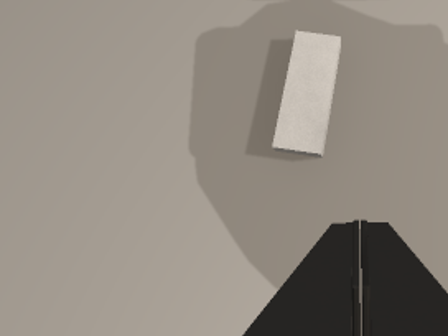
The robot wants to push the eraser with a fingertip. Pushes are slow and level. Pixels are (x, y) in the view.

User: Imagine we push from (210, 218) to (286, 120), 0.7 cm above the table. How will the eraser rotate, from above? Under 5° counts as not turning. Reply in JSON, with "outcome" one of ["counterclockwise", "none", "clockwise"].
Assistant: {"outcome": "counterclockwise"}
